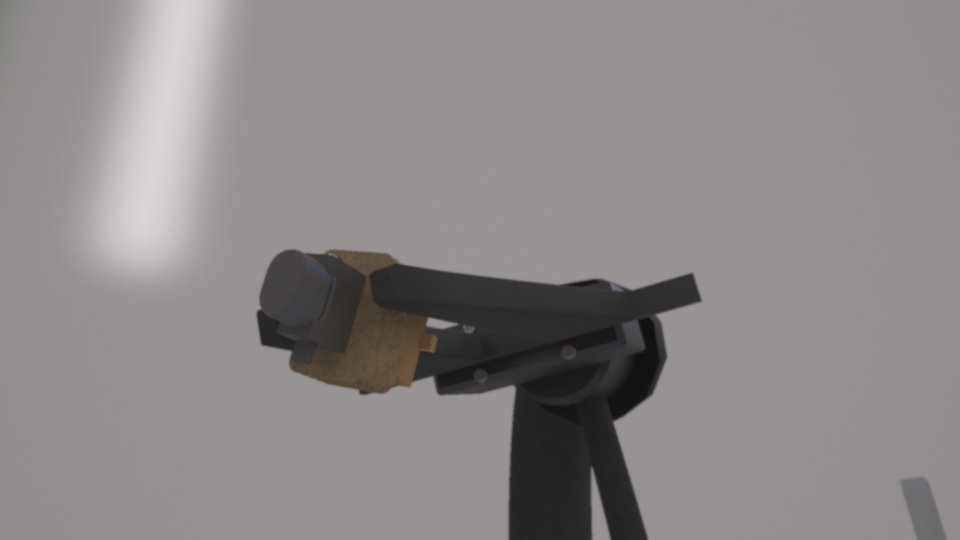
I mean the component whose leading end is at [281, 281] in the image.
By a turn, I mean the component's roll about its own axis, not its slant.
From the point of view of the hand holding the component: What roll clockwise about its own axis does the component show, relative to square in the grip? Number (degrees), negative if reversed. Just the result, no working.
-22
